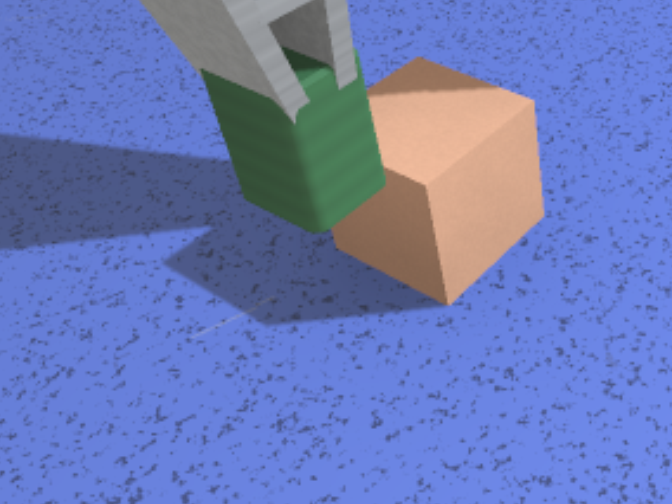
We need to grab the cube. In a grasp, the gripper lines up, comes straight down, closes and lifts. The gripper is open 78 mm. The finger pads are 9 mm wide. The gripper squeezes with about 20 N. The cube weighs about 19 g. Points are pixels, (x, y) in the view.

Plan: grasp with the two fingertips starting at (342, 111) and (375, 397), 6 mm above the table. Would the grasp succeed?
No.
